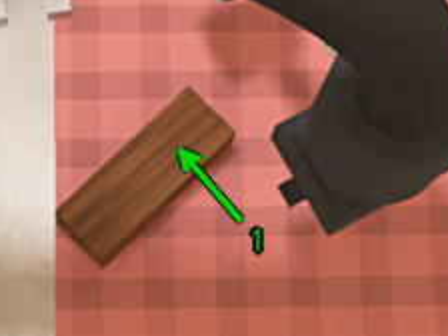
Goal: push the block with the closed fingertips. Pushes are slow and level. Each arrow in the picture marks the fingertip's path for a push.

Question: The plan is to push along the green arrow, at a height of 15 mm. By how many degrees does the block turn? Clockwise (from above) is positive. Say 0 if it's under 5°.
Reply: -20
